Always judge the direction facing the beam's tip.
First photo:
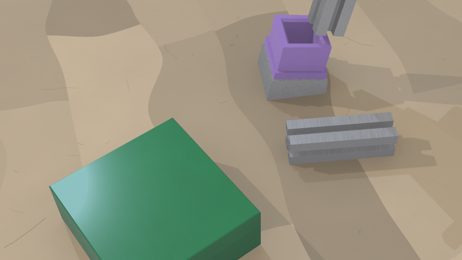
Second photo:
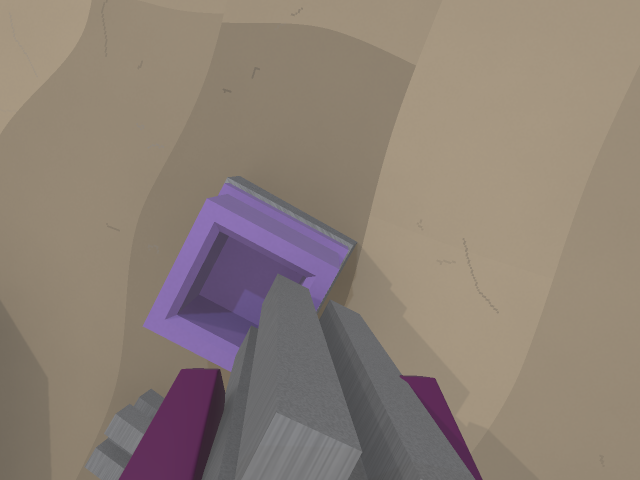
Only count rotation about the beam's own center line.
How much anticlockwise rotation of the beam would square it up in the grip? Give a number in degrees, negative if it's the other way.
-25
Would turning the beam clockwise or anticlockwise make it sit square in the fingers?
clockwise
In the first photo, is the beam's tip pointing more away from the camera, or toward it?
away
